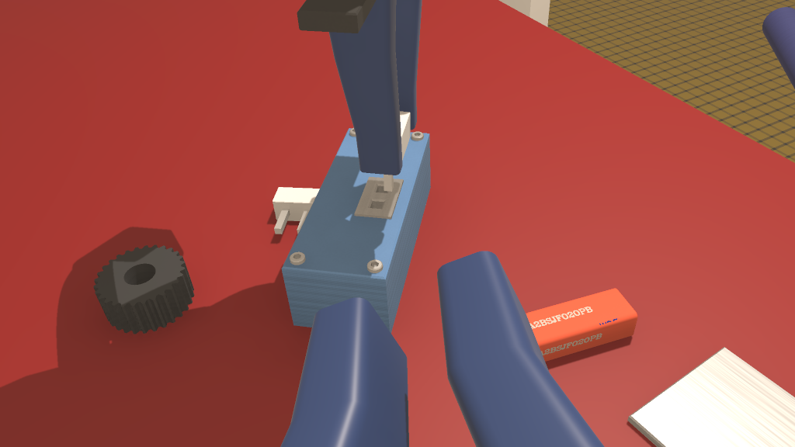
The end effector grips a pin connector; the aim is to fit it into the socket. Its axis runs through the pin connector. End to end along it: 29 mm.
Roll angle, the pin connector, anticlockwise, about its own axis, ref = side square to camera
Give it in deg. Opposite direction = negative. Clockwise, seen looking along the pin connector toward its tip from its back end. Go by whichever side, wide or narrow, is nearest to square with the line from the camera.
-13

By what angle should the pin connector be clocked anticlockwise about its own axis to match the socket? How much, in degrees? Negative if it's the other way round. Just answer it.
0

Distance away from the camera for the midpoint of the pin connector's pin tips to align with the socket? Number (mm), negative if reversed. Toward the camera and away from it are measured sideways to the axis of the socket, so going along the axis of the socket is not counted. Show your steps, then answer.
Tip at [391, 180], socket at [379, 196]
Gap along the axis ≈ 9.6 mm
Pushed straight in, it lands at [392, 197]
Its miss has a component of 2.4 px nearer to the camera
Scale that way ≈ 1.29 px/mm
Offset = 2.4 / 1.29 = 1.9 mm
Answer: +1.9

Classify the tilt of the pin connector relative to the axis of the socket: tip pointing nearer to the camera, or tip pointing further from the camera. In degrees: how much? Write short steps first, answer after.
If it were straight, the pin connector would be seen about 54° from end-on
It's seen about 52° from end-on
Its back end leans 54 - 52 = 2° nearer to the camera, so its tip points further from the camera
Answer: Further, 2°
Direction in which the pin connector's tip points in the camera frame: [0.01, 0.75, 0.66]
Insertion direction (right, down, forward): [0.04, 0.77, 0.64]
